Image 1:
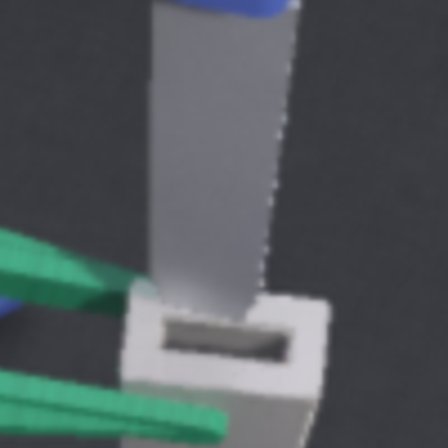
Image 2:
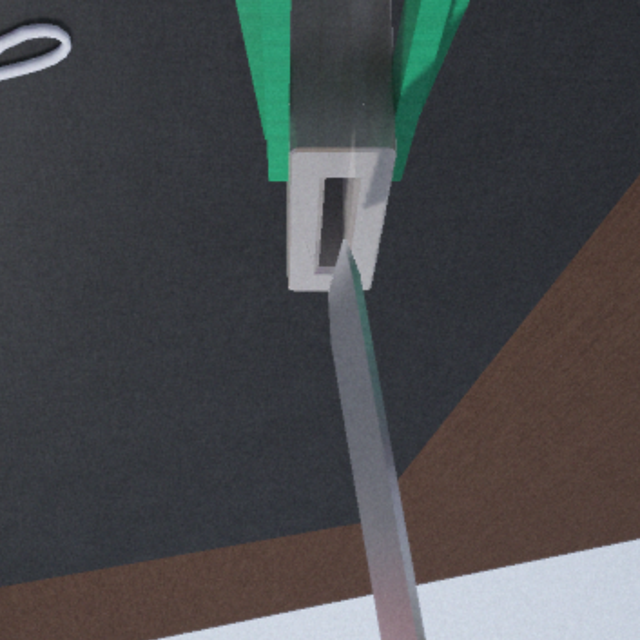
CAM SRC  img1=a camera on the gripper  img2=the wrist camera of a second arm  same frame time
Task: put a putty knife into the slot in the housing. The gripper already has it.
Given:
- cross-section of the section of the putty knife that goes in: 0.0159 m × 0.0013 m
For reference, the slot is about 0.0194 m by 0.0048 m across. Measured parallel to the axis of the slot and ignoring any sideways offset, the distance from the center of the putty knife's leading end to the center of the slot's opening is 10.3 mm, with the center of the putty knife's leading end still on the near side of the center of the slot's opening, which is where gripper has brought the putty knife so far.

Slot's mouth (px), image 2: [335, 230]
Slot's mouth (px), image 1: [225, 339]
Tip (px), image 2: [337, 267]
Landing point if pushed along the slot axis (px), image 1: [199, 337]
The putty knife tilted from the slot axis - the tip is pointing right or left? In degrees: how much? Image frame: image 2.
Left, 8°
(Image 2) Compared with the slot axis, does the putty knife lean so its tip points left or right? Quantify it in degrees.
Left, 8°
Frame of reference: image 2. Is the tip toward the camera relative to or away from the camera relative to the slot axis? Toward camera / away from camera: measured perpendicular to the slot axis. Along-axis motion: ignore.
Toward
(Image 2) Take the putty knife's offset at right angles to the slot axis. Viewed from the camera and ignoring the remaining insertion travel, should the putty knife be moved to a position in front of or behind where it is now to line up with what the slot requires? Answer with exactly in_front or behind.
behind
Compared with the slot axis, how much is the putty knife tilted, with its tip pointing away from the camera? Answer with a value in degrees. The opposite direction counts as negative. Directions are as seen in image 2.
0
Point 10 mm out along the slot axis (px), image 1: [228, 314]
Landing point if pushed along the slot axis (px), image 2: [336, 212]
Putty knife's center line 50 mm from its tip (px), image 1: [218, 99]
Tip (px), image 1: [202, 312]
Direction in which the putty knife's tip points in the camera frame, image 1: [0.00, 0.30, 0.95]
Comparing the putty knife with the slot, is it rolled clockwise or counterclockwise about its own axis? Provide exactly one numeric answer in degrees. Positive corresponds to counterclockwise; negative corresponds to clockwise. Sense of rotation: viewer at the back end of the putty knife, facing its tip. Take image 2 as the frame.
-8
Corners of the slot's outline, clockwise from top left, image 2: [325, 182], [355, 182], [343, 270], [318, 270]
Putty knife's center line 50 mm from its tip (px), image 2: [387, 556]
